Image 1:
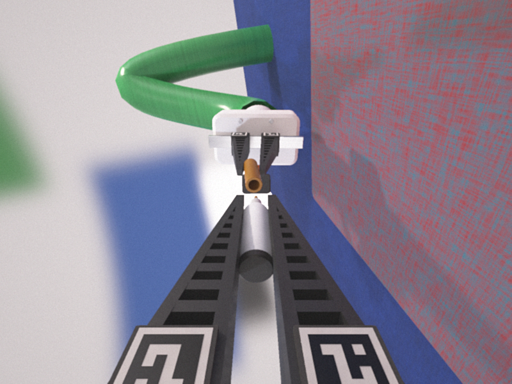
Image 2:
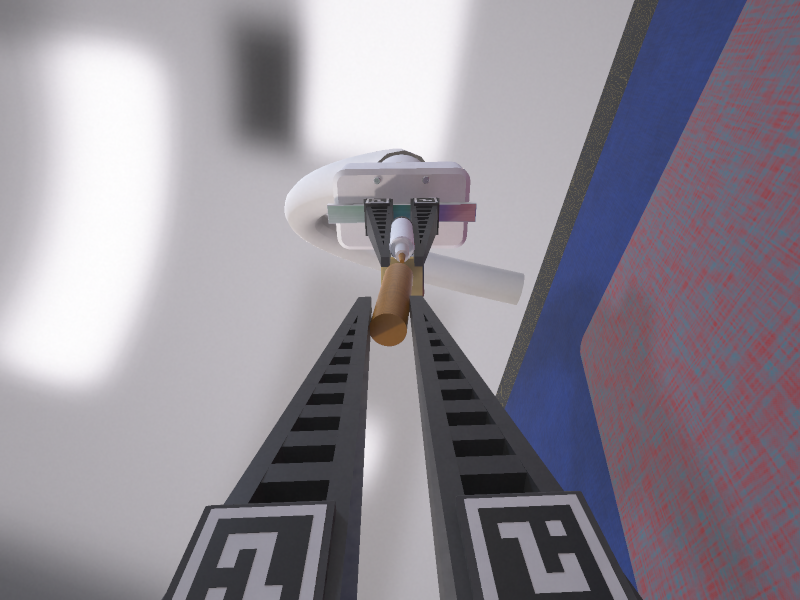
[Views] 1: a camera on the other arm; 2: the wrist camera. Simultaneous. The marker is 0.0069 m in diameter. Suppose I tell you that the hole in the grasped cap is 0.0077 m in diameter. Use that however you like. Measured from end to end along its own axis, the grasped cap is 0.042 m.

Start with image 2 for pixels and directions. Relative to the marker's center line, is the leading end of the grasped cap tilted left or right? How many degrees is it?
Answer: Right, 4°
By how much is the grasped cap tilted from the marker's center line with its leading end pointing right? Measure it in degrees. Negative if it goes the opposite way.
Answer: 4
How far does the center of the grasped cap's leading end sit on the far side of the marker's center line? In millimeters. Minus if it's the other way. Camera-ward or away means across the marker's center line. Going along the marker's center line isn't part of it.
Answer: -3.2
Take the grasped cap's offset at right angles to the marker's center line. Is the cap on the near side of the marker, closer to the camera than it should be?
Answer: Yes
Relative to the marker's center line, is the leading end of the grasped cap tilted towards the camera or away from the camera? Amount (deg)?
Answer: 0°
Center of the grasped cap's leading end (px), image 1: (254, 185)
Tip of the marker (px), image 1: (256, 197)
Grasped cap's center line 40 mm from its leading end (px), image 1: (250, 165)
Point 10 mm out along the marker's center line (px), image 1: (256, 189)
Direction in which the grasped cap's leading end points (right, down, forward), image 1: [0.07, 0.42, -0.91]
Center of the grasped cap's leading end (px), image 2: (398, 276)
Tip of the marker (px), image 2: (402, 261)
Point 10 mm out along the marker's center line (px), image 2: (402, 269)
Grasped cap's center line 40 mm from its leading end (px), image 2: (388, 327)
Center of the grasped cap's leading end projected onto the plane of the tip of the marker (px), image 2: (399, 254)
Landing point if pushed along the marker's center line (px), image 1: (253, 202)
